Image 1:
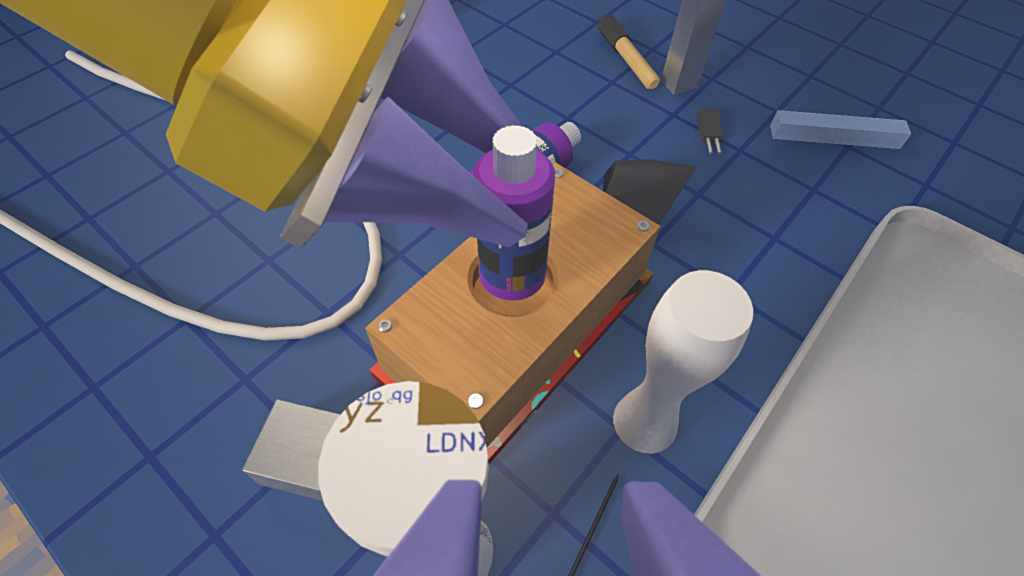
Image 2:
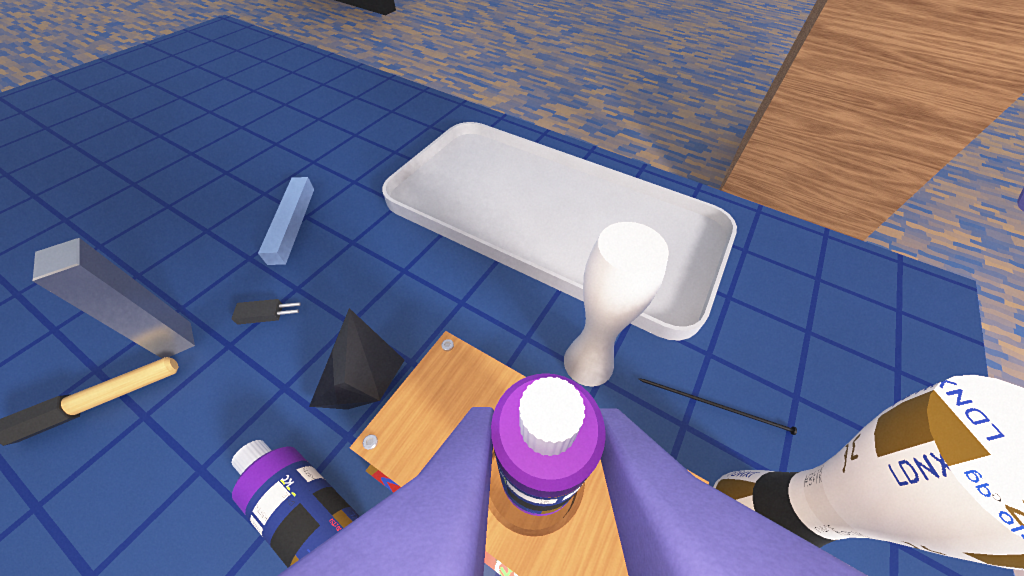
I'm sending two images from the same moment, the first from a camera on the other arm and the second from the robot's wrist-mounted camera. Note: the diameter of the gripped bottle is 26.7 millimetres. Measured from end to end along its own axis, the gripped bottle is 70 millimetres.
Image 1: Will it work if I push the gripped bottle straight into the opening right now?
Yes. It's lined up and straight, so guide it straight in.
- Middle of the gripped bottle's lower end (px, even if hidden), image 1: (512, 275)
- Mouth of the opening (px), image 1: (513, 277)
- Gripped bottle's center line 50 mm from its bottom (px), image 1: (514, 187)
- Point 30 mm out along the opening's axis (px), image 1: (514, 231)
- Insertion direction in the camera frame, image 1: [-0.02, 0.55, 0.83]
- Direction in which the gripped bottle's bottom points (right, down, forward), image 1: [-0.01, 0.57, 0.82]
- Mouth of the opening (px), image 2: (532, 474)
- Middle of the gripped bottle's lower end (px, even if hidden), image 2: (538, 472)
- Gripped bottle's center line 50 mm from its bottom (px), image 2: (546, 434)
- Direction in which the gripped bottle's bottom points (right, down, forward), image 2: [0.00, 0.59, 0.81]
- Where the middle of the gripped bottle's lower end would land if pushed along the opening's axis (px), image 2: (537, 474)
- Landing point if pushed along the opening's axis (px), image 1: (512, 281)
